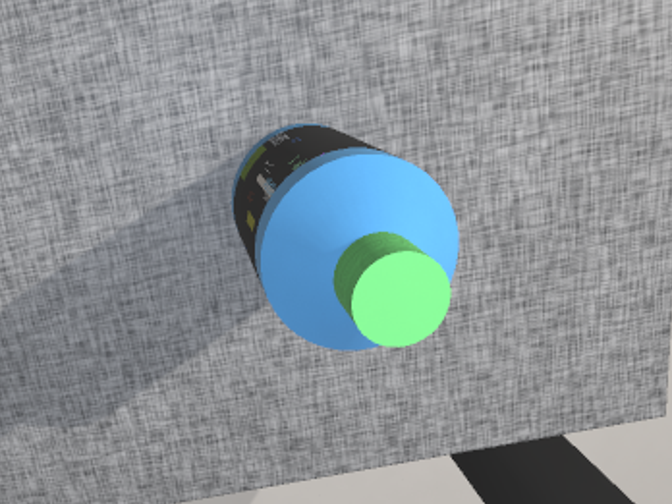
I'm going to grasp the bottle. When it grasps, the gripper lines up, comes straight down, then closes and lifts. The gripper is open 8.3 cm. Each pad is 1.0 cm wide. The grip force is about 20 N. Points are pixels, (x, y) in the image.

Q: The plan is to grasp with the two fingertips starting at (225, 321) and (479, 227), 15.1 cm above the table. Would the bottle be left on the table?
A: No
